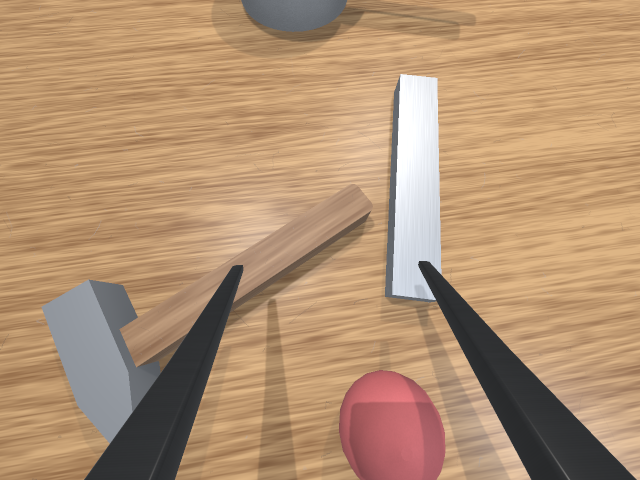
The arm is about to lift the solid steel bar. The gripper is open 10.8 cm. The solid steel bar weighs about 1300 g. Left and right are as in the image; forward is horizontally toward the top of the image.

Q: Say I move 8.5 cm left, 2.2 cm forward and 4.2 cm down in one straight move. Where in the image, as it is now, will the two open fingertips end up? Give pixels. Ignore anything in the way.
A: (152, 248) and (289, 246)

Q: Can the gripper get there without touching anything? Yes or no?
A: No

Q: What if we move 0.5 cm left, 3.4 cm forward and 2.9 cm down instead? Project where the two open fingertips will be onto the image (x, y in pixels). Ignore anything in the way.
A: (250, 230) and (391, 227)

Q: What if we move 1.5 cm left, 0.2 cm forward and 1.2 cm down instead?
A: (225, 267) and (388, 263)
